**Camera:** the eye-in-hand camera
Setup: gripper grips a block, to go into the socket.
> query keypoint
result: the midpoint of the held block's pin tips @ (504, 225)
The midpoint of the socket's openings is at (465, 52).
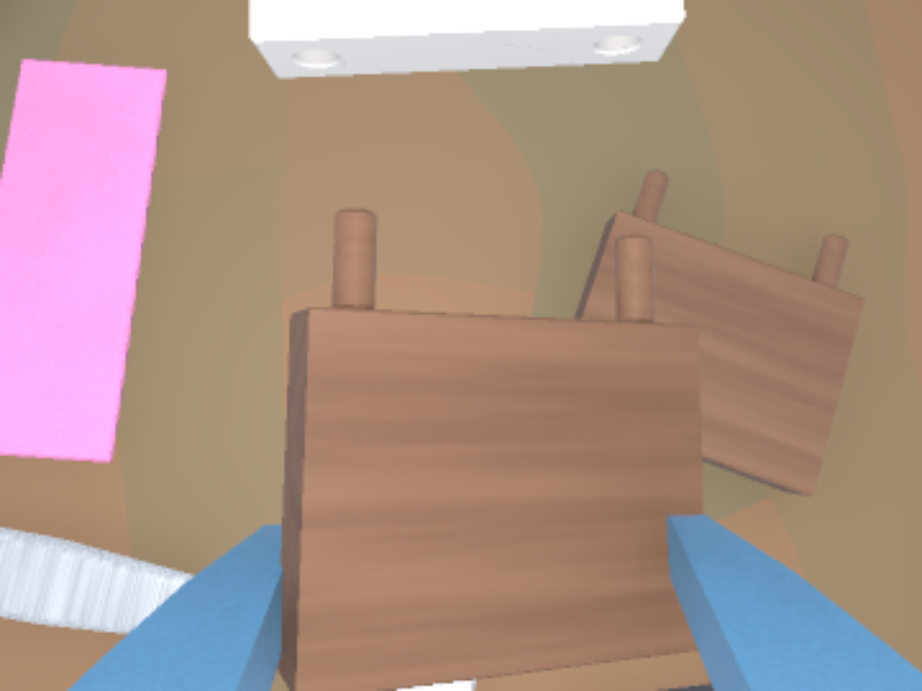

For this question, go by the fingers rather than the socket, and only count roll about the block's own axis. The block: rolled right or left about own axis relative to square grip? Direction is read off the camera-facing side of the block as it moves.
Right
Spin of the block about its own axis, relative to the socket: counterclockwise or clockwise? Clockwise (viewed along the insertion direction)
Clockwise
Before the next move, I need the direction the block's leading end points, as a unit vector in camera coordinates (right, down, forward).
[0.02, -0.99, 0.13]
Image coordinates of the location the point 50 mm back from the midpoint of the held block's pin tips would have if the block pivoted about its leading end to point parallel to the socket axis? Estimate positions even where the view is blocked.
(520, 615)
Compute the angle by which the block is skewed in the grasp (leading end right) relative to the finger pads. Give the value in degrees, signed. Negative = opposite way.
2.6
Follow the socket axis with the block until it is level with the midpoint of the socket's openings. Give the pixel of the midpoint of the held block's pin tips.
(497, 52)
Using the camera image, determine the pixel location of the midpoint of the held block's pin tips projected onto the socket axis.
(472, 225)
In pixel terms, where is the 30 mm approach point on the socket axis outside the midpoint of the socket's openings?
(473, 270)
